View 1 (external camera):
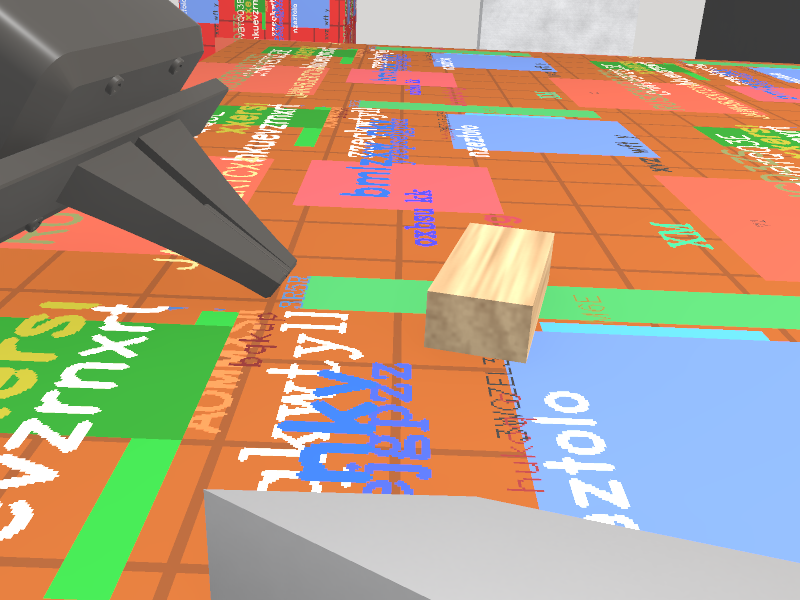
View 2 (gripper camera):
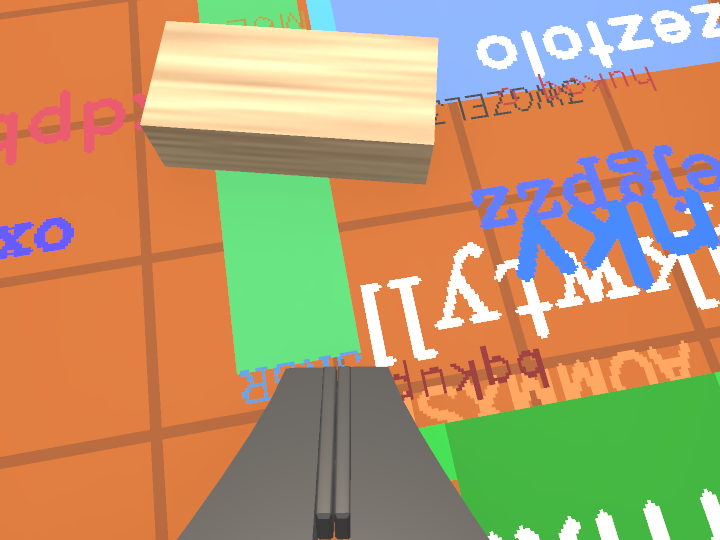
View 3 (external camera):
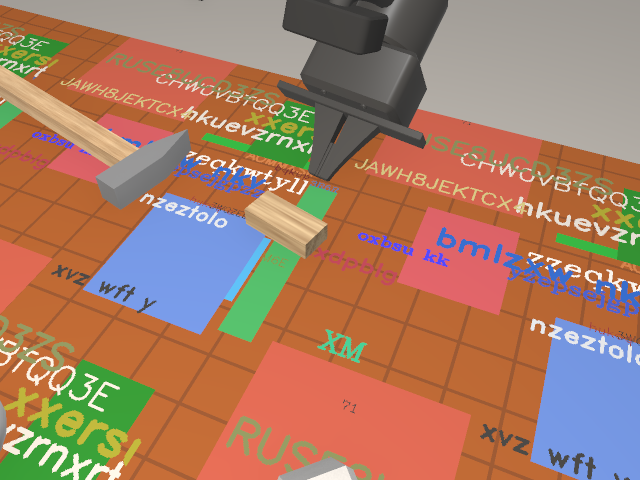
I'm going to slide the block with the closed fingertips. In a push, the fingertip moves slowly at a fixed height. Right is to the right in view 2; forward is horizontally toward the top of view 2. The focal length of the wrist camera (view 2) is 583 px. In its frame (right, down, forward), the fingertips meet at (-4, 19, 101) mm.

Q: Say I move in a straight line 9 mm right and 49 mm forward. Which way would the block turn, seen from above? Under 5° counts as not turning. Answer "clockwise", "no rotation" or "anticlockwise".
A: anticlockwise

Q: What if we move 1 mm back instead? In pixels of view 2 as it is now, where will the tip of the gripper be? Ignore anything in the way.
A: (337, 380)

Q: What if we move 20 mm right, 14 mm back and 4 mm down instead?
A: (452, 459)

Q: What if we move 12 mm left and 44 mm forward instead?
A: (280, 155)
